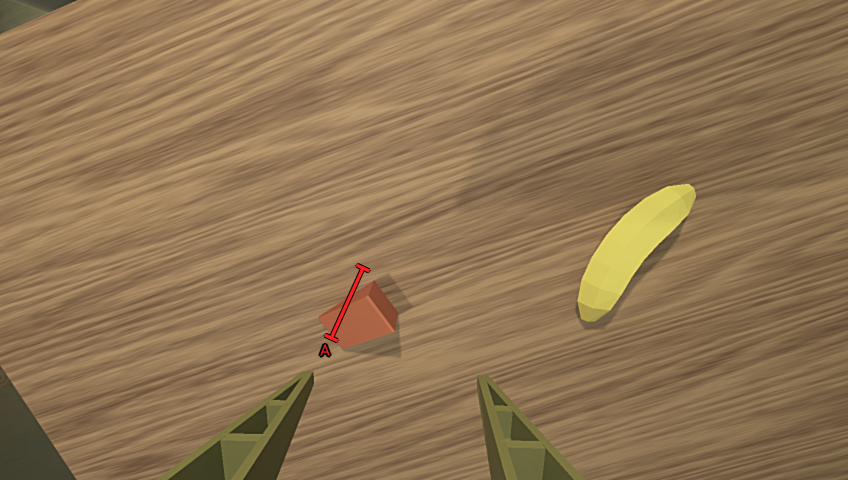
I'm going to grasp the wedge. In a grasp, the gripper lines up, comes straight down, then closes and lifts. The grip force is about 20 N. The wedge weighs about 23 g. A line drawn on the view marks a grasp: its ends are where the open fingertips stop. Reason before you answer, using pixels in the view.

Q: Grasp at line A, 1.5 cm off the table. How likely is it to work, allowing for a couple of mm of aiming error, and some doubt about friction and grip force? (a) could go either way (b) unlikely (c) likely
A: Open fingertips: [331, 337] and [363, 268]
Way in: clear.
The fingers overlap it by 0.7 cm from their tips.
They meet a corner or a slope.
That's too steep for friction to hold.
Answer: b
